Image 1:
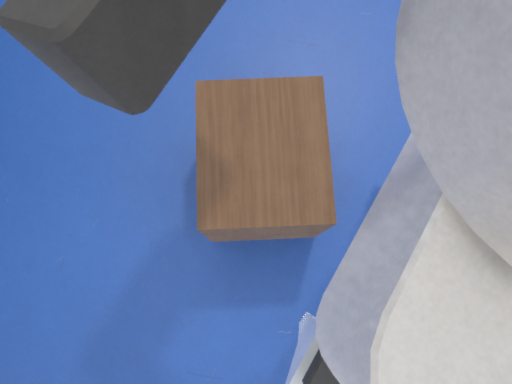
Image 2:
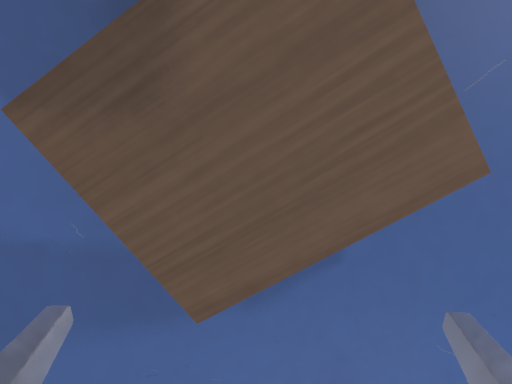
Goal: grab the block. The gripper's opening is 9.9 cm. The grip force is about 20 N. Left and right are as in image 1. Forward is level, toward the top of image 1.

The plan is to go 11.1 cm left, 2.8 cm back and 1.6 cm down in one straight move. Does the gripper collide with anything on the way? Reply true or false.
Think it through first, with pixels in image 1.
Path of the gripper's tip: (365, 216) to (126, 280)
Height above the table: 4.2 cm to 2.5 cm
After 4.2 cm, a finger hits the block at (327, 130).
Answer: true
